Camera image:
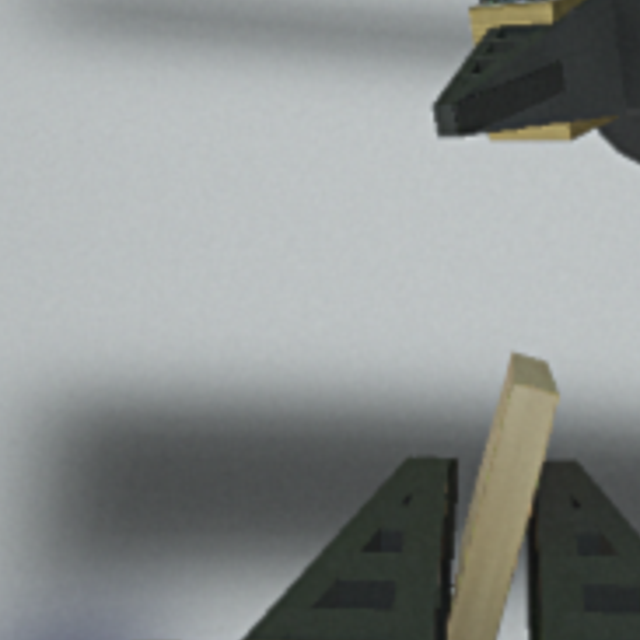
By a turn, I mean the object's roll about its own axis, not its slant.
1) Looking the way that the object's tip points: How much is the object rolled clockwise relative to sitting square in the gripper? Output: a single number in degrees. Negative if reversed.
14
